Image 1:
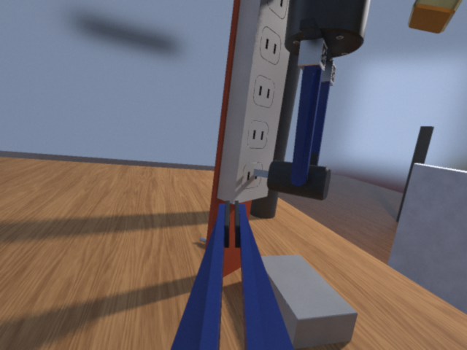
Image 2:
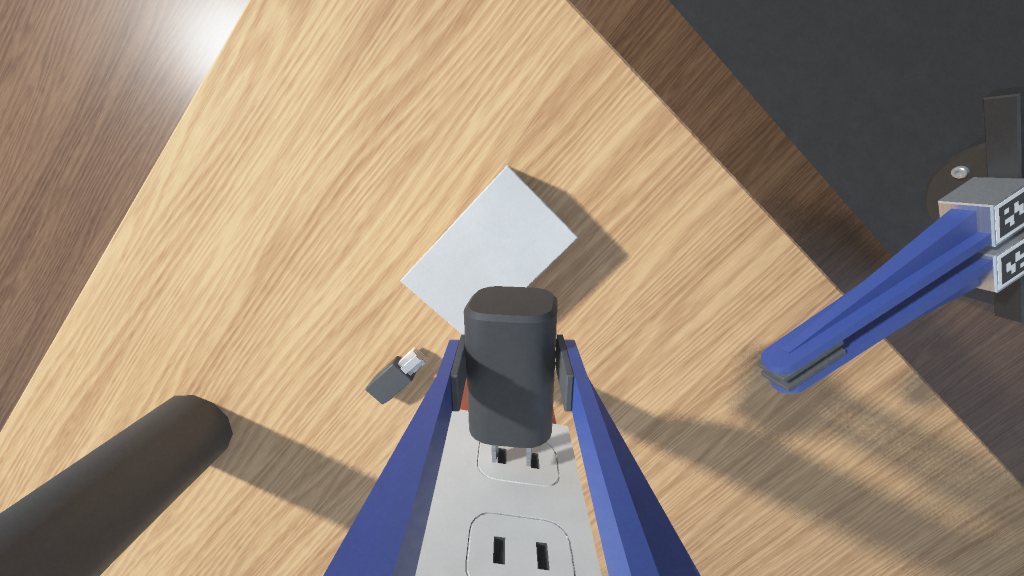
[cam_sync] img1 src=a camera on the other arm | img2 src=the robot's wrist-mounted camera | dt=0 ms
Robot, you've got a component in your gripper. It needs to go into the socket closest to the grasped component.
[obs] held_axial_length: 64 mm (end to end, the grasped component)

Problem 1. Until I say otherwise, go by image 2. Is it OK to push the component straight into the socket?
No. Swing the component's back end 10° right and 4° away from the camera, pivoting on its tip. Roll it 7° counterclockwise, as seen from its back end. Move the component 2.2 mm right and 3.7 mm away from the camera. Then slide it straight in.
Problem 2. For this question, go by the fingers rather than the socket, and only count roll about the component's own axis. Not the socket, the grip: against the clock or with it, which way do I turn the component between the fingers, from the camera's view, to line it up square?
against
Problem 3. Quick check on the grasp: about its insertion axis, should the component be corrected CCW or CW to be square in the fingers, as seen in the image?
CCW
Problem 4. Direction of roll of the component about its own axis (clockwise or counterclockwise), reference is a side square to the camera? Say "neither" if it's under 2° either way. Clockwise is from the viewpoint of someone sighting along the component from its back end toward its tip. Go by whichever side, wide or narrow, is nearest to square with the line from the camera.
Clockwise
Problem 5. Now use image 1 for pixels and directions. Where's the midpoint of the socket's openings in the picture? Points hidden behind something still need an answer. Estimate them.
[252, 175]
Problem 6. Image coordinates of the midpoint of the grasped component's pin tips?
[256, 172]
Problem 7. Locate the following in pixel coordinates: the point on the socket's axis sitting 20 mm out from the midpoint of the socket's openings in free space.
[270, 180]
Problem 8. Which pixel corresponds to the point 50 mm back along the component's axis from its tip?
[310, 181]
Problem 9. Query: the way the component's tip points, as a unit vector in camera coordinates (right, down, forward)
[-0.86, -0.15, 0.49]
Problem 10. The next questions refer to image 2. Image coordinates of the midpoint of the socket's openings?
[518, 458]
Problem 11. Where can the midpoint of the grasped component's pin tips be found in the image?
[512, 458]
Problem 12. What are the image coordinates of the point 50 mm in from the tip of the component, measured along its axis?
[512, 338]
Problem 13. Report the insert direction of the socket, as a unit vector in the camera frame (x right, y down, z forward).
[-0.18, 0.94, 0.29]
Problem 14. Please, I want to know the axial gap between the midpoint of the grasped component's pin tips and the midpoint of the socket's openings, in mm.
2.2 mm
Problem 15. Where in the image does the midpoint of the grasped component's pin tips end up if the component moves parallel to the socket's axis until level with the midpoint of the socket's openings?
[511, 463]
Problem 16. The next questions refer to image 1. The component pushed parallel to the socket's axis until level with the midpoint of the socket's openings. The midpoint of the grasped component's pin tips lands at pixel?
[254, 172]
